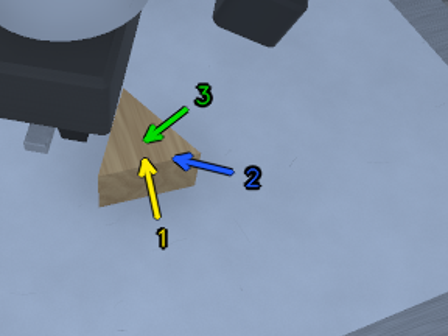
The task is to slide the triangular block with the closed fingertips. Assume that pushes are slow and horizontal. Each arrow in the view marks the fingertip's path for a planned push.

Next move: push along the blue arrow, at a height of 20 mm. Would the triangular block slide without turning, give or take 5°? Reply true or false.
true
